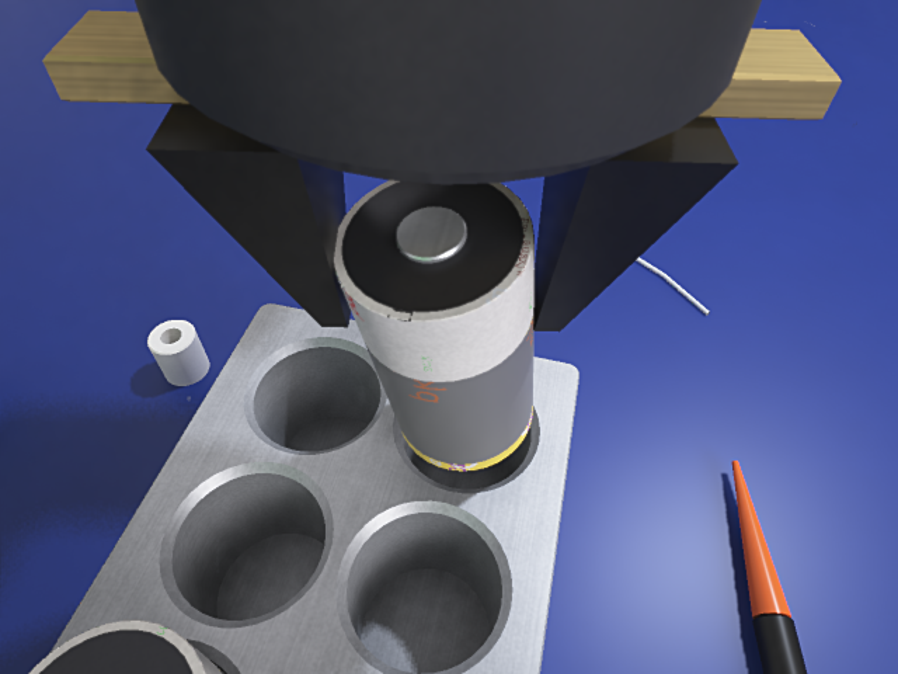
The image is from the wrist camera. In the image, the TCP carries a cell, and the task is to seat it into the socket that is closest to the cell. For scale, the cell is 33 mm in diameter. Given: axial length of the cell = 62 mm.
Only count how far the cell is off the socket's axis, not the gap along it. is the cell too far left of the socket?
yes
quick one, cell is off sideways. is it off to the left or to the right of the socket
to the left
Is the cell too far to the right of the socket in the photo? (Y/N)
N
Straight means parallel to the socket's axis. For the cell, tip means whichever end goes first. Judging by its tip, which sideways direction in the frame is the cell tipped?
Right
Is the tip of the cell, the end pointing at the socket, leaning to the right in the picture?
Yes
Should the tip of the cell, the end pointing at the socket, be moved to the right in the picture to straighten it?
No
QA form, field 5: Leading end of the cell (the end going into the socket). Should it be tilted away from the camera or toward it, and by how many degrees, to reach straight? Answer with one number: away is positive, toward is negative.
-7°
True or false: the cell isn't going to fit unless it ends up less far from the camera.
False
